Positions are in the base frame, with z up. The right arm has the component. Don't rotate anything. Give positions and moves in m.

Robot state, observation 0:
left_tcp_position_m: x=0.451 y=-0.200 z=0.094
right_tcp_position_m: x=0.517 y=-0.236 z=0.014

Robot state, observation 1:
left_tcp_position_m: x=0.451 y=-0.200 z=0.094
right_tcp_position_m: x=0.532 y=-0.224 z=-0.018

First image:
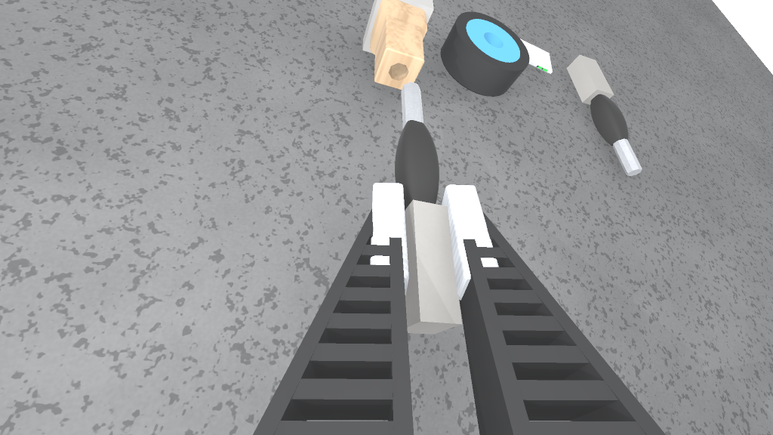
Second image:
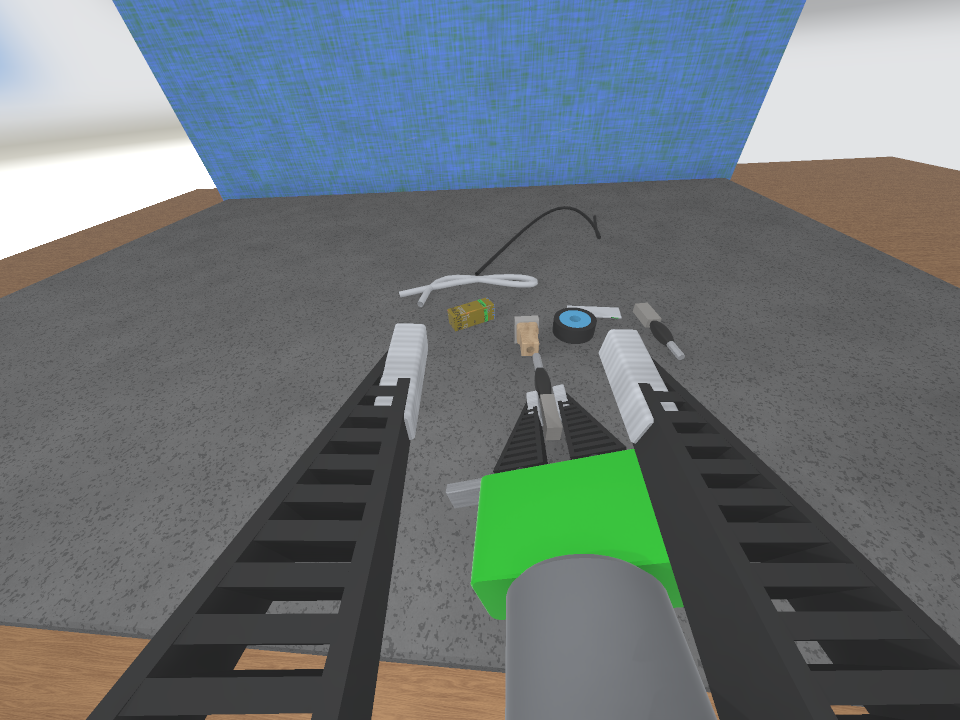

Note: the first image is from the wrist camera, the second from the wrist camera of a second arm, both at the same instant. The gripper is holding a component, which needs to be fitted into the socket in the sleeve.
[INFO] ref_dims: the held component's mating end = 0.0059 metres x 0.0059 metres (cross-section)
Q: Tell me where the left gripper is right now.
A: x=0.451 y=-0.200 z=0.094
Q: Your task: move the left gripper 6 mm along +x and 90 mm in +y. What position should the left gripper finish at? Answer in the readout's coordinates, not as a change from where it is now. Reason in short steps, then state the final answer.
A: Now at x=0.451 y=-0.200 z=0.094
Move by x=0.006 y=0.090 z=0.000
x: 0.451 + 0.006 = 0.457
y: -0.200 + 0.090 = -0.110
z: 0.094 + 0.000 = 0.094
Answer: x=0.457 y=-0.110 z=0.094
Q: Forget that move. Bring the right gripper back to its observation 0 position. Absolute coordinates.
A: x=0.517 y=-0.236 z=0.014
